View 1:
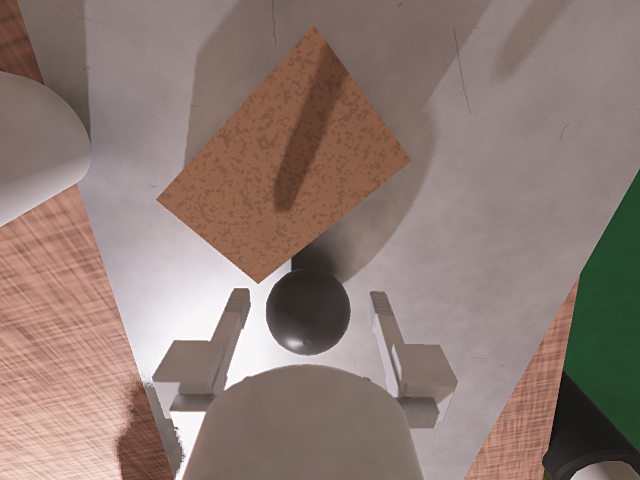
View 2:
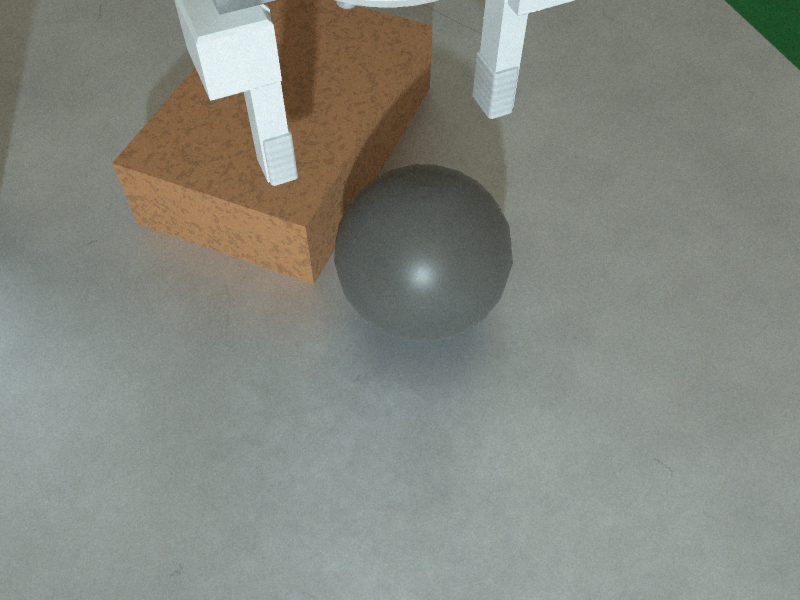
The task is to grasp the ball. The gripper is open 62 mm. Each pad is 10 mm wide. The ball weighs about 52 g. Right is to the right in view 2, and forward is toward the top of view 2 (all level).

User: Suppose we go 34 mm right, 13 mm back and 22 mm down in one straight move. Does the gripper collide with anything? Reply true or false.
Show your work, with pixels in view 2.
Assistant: Path of the gripper's tip: (388, 135) to (496, 215)
Height above the table: 52 mm to 29 mm
After 19 mm, a finger hits the ball at (350, 213).
Answer: true
